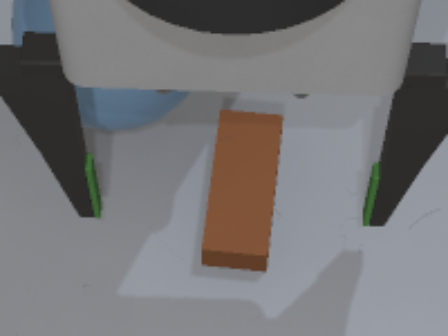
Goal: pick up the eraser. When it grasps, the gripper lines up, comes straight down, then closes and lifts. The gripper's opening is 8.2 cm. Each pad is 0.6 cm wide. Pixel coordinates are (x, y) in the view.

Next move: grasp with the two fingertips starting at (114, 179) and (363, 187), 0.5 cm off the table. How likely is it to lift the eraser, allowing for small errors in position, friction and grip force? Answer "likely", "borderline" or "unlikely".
likely
